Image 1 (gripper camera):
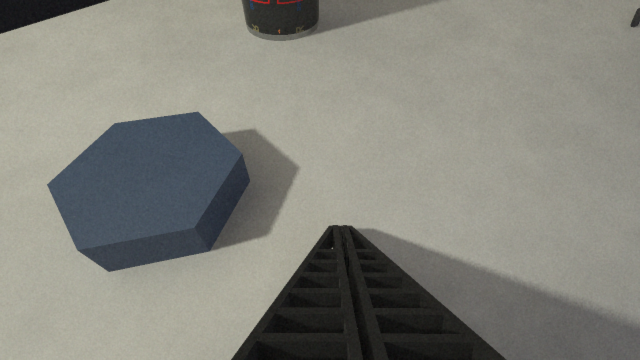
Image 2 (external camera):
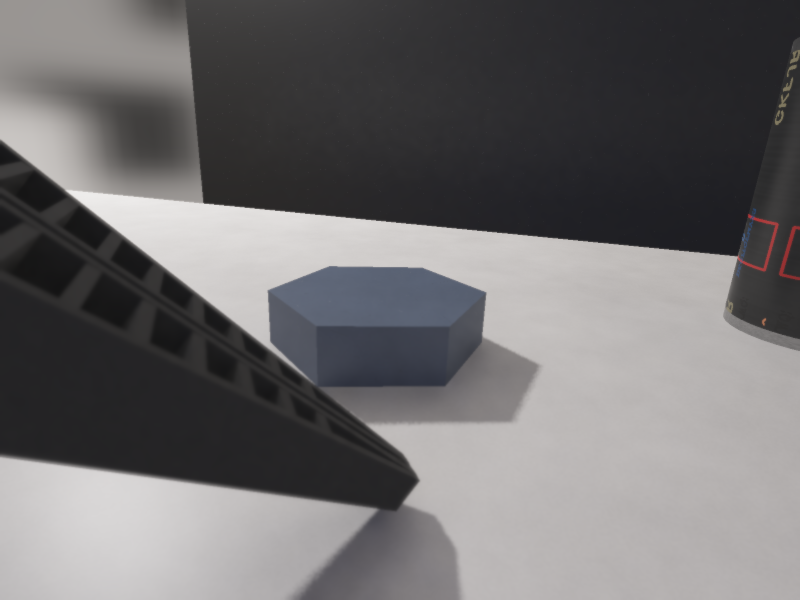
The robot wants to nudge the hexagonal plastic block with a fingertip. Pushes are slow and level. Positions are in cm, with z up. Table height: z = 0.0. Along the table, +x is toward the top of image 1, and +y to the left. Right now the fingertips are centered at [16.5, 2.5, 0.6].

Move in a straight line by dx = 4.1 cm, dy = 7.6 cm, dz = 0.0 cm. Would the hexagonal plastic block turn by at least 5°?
Yes
